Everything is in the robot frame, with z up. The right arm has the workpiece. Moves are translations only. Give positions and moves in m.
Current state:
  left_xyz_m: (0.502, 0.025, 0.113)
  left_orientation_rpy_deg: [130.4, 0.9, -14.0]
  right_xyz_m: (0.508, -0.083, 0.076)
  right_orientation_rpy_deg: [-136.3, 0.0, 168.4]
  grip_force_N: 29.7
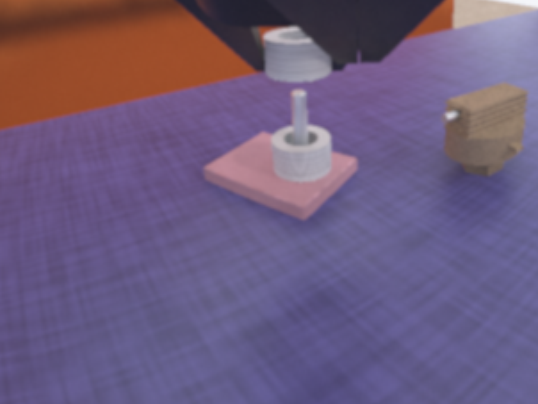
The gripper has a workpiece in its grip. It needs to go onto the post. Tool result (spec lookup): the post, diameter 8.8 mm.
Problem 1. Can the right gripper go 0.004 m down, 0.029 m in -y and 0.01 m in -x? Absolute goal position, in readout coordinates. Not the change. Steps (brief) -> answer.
Now at (0.508, -0.083, 0.076)
Move by (-0.010, -0.029, -0.004)
x: 0.508 - 0.010 = 0.498
y: -0.083 - 0.029 = -0.112
z: 0.076 - 0.004 = 0.072
Answer: (0.498, -0.112, 0.072)
